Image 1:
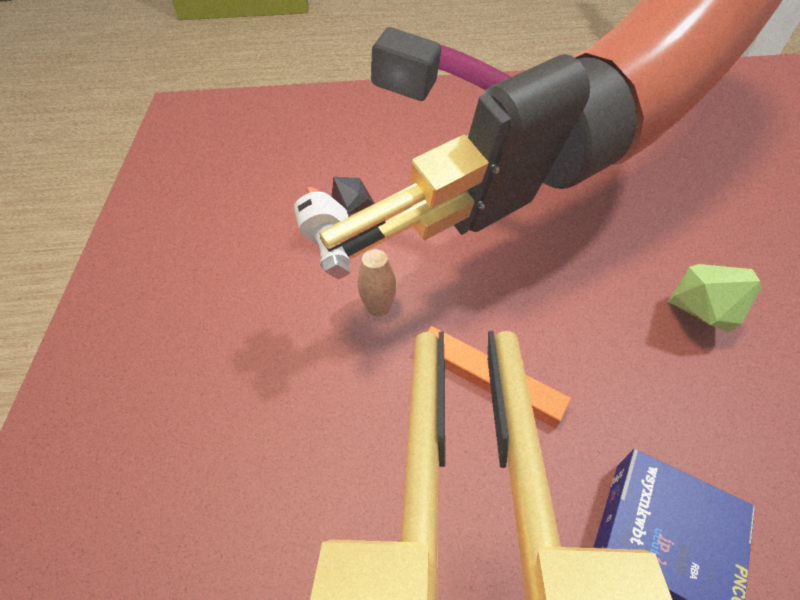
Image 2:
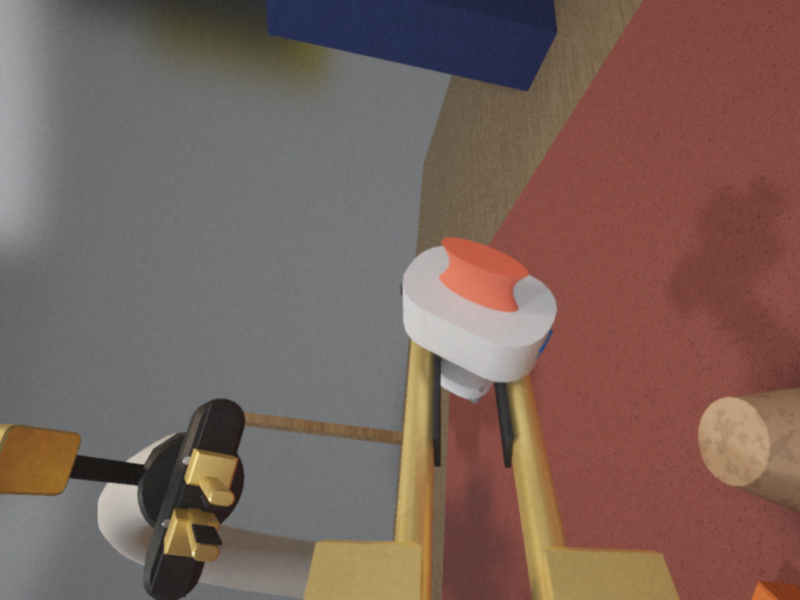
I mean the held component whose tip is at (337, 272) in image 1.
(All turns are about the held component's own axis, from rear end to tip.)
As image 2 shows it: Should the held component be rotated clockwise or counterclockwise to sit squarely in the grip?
Counterclockwise

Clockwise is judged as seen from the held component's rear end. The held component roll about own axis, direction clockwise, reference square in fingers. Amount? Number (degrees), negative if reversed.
29

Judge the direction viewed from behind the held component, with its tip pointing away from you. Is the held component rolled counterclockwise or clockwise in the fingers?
Clockwise
